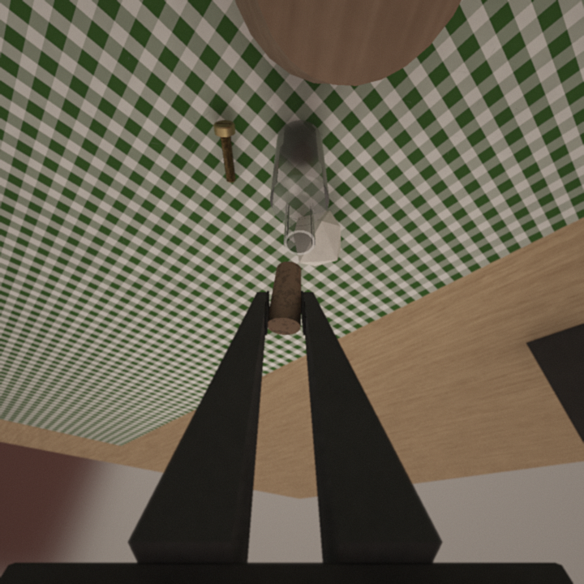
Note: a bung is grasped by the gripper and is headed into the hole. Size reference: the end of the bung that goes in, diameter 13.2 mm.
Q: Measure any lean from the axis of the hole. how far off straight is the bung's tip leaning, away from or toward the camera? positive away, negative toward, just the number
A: -5°
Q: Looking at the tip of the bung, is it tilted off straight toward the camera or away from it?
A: Toward
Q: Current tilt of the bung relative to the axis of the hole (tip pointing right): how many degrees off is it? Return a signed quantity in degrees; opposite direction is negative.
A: 3
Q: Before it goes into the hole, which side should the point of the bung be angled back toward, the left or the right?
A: It should be angled back toward the left.
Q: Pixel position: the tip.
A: [289, 269]
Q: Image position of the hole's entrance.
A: [299, 243]
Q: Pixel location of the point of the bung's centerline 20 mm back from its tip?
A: [285, 304]
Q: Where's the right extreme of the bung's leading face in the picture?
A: [301, 270]
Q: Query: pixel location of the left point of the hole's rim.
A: [286, 242]
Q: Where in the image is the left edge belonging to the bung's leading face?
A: [276, 269]
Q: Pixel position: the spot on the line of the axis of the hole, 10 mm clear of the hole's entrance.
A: [299, 256]
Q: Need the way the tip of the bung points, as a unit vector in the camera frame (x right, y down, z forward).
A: [0.08, -0.80, 0.60]
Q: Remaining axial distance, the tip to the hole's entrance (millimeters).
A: 20.0 mm
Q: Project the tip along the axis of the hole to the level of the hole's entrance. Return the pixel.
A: [289, 242]
